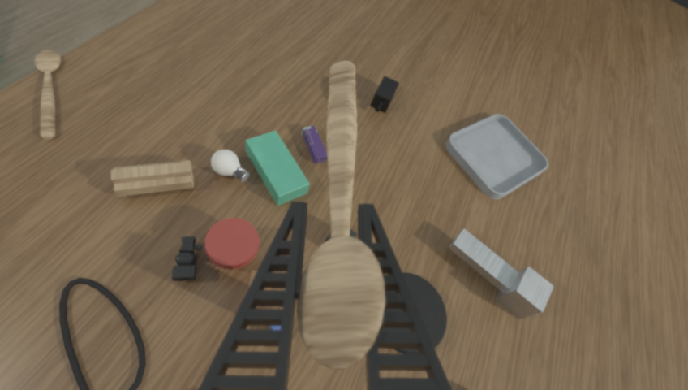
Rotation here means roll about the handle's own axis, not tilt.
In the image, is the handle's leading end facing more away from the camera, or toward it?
away
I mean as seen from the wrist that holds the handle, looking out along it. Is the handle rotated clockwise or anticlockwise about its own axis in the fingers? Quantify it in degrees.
anticlockwise, 18°
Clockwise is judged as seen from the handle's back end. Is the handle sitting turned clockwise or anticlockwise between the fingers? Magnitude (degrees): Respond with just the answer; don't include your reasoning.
anticlockwise, 18°
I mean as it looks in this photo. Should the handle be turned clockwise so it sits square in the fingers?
yes
